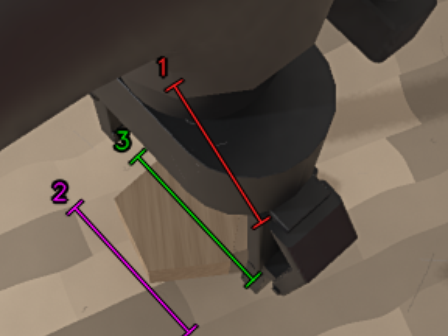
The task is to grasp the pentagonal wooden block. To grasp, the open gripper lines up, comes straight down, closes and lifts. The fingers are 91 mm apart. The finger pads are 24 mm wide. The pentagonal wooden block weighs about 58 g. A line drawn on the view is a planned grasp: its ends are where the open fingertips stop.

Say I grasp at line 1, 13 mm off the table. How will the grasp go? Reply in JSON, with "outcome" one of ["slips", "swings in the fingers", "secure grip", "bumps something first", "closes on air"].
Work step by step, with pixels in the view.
Open fingertips: [174, 85] and [261, 222]
Way in: clear.
The fingers overlap it by 18 mm from their tips.
They meet a corner or a slope.
That's too steep for friction to hold.
Answer: {"outcome": "slips"}
